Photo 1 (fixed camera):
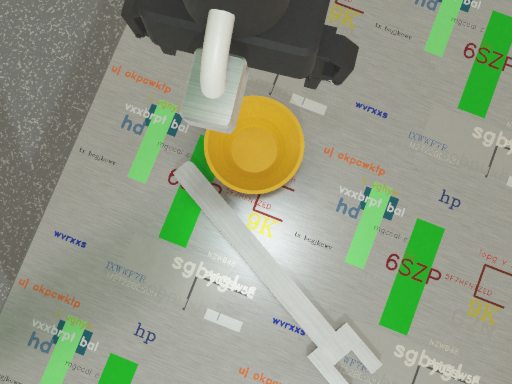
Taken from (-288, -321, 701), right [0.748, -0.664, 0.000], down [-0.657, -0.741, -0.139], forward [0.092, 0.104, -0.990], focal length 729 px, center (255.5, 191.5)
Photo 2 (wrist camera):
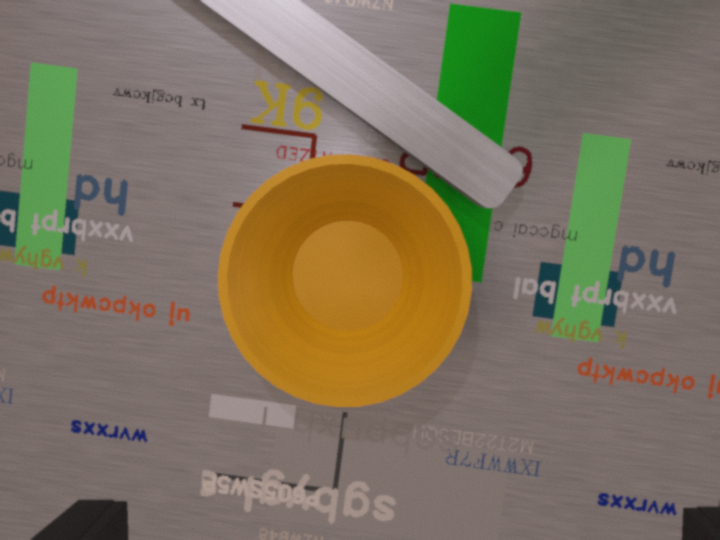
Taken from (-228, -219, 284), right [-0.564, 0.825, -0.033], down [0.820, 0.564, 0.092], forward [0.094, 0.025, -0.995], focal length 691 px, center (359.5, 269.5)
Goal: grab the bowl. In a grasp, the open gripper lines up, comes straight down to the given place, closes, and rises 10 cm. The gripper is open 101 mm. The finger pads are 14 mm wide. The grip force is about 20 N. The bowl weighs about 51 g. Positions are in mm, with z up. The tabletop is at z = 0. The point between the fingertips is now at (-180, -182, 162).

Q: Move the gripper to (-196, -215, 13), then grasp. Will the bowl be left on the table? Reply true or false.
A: false

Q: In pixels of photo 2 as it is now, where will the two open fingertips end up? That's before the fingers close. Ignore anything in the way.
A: (219, 279) and (474, 279)

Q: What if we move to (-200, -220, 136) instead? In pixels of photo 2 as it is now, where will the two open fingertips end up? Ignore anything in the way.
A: (77, 313) and (540, 314)
